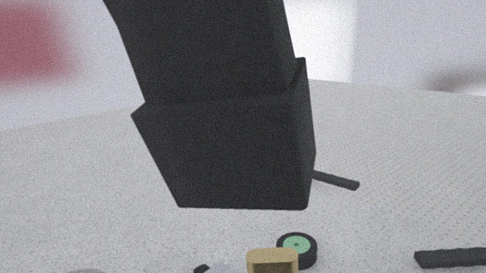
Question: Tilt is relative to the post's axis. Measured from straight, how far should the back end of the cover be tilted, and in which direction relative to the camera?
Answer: 10°, away from the camera
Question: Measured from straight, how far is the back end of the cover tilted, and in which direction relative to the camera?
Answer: 10°, toward the camera
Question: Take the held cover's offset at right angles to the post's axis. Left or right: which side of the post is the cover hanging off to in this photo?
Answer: left
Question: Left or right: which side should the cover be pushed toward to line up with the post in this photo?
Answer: right
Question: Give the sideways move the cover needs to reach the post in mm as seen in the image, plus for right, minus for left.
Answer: +2.5 mm
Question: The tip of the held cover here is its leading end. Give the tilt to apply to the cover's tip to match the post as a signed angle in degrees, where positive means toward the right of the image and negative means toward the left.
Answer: -9°
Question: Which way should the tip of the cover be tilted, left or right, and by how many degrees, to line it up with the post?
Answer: Left, 9 degrees
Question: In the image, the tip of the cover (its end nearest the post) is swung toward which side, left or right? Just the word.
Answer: right
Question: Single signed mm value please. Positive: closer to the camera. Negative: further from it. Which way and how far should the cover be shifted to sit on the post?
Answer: 0.7
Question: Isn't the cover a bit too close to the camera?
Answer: No
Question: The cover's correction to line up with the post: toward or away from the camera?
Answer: Toward
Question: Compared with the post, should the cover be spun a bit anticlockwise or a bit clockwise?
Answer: anticlockwise
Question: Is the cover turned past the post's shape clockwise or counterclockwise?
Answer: clockwise
